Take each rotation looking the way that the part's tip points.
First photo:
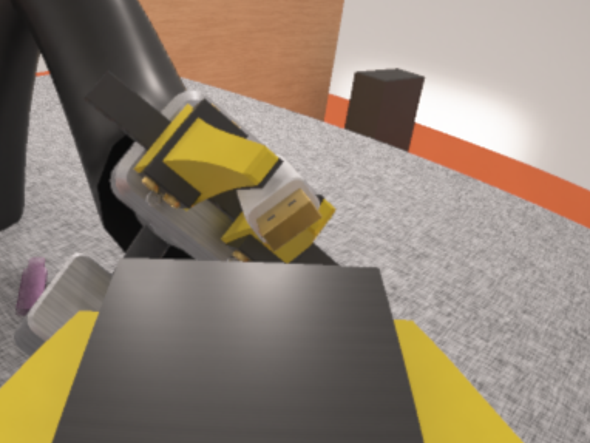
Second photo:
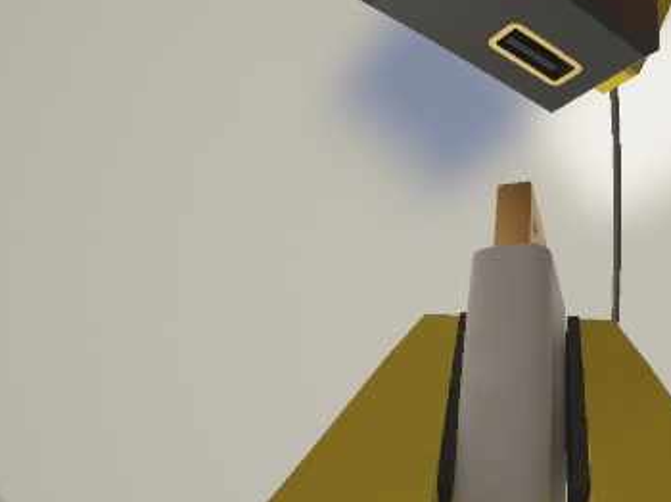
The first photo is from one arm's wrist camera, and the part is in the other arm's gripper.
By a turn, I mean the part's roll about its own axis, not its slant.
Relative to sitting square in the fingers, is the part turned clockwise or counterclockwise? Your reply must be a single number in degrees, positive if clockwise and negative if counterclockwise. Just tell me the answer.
-12.0
